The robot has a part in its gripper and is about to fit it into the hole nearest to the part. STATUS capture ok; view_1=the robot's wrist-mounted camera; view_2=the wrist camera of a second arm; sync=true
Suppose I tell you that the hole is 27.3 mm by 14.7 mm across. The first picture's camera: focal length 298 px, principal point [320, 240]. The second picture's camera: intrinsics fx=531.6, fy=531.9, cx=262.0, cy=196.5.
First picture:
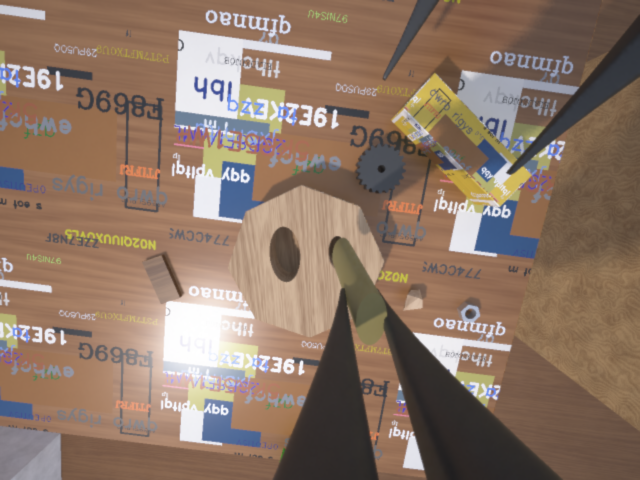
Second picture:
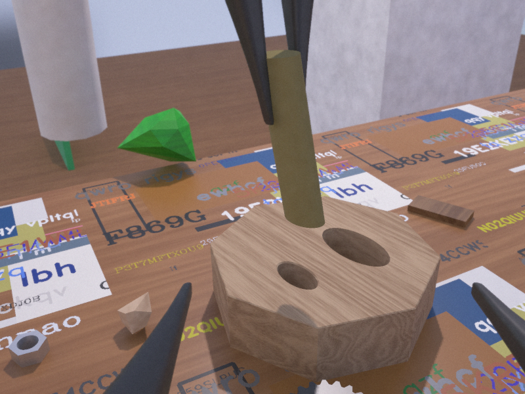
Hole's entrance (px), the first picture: [337, 252]
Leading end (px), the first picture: [342, 255]
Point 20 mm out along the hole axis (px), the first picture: [339, 258]
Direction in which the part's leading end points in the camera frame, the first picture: [-0.09, -0.31, 0.95]
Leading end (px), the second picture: [304, 218]
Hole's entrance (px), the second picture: [297, 274]
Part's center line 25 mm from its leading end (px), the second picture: [296, 170]
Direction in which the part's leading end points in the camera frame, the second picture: [0.18, 0.89, 0.41]
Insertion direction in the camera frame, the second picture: [0.02, 0.88, 0.47]
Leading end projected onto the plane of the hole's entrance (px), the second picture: [302, 281]
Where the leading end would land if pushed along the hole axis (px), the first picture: [339, 245]
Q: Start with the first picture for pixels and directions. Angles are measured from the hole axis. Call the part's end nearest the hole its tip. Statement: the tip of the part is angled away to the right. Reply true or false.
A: false
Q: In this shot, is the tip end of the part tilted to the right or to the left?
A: It's tilted to the left.
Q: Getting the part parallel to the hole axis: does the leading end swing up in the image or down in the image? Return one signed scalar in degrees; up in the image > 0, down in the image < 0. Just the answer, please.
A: -8
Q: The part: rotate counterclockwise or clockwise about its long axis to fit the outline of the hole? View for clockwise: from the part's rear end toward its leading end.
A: Counterclockwise
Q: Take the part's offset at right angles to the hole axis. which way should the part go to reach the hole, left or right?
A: left
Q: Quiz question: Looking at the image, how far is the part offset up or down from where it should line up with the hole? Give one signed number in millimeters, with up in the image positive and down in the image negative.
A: +6 mm
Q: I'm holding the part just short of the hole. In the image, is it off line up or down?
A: up
